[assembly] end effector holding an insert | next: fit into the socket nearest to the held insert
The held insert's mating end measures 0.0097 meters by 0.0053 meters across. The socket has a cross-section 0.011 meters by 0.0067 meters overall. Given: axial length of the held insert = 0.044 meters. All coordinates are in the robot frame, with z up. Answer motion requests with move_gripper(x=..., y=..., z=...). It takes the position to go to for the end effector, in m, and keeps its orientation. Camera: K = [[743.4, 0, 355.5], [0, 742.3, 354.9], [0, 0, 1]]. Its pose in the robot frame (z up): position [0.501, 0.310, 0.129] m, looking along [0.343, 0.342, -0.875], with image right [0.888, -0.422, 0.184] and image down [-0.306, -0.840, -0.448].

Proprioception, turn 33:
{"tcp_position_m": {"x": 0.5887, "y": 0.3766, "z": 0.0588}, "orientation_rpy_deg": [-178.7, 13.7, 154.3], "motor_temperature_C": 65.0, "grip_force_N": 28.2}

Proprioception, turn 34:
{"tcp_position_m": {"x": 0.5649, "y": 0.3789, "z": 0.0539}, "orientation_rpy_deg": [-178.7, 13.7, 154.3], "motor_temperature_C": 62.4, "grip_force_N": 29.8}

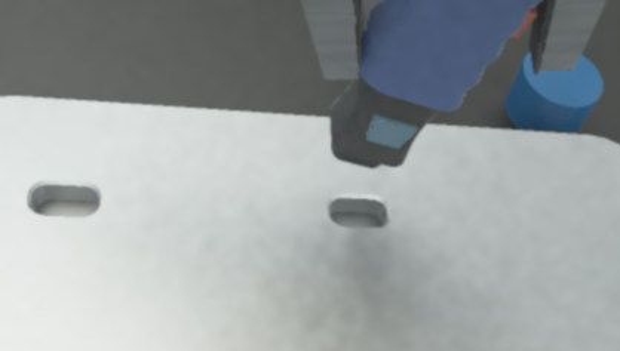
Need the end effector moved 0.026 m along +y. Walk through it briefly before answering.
Now at {"x": 0.5649, "y": 0.3789, "z": 0.0539}
Move by {"x": 0.0000, "y": 0.0260, "z": 0.0000}
x: 0.5649 + 0.0000 = 0.5649
y: 0.3789 + 0.0260 = 0.4049
z: 0.0539 + 0.0000 = 0.0539
Answer: move_gripper(x=0.5649, y=0.4049, z=0.0539)
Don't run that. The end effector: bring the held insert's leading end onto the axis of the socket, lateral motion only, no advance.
move_gripper(x=0.5660, y=0.3746, z=0.0539)
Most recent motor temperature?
62.4 C
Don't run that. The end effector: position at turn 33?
{"x": 0.5887, "y": 0.3766, "z": 0.0588}
